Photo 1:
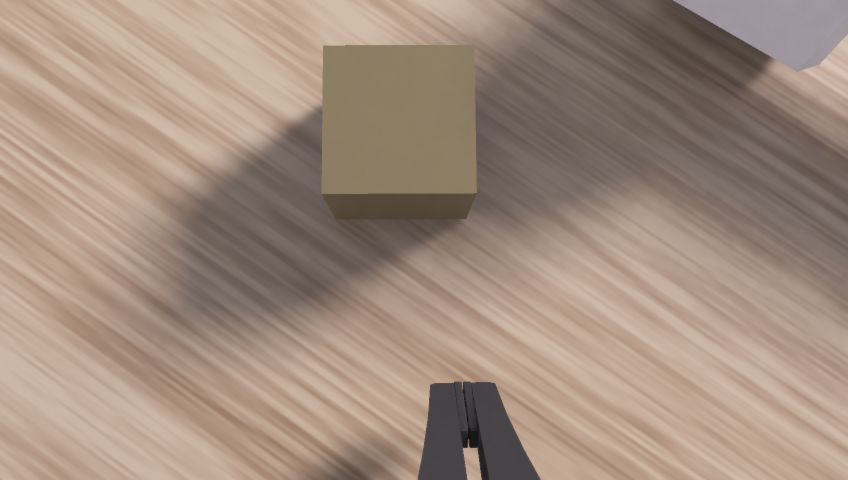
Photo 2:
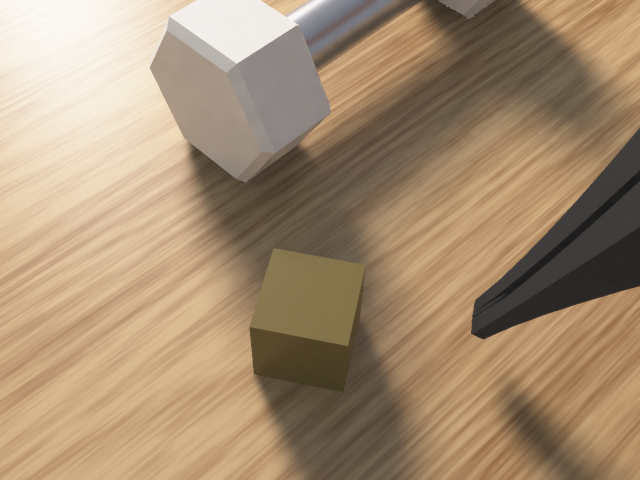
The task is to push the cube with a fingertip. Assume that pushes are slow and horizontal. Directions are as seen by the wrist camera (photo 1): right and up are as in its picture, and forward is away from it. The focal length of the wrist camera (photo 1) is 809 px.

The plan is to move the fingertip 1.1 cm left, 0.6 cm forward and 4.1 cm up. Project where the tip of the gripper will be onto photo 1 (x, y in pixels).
(408, 182)

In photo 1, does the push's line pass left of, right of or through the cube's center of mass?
Through it

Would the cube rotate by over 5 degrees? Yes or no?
No
